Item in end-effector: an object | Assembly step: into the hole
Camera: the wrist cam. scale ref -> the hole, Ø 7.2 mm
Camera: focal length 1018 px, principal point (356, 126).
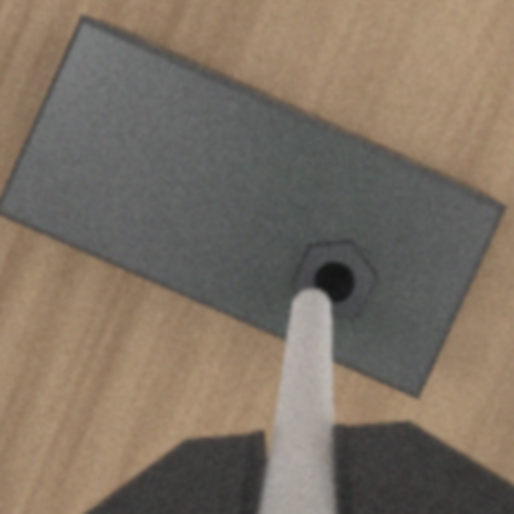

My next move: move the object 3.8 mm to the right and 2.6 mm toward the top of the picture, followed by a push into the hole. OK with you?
Yes. It's already straight, so go ahead.
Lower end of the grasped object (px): (311, 308)
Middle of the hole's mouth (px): (334, 282)
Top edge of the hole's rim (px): (334, 260)
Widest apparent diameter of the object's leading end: 38 px
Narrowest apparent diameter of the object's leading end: 38 px
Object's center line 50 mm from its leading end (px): (305, 403)
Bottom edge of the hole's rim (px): (334, 303)
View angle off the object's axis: 12°
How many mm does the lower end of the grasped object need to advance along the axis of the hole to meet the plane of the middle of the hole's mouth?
Can't tell exactly from nearly end-on: about 3 to 21 mm. A side view would help.
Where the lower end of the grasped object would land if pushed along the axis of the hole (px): (311, 297)
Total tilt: 0°
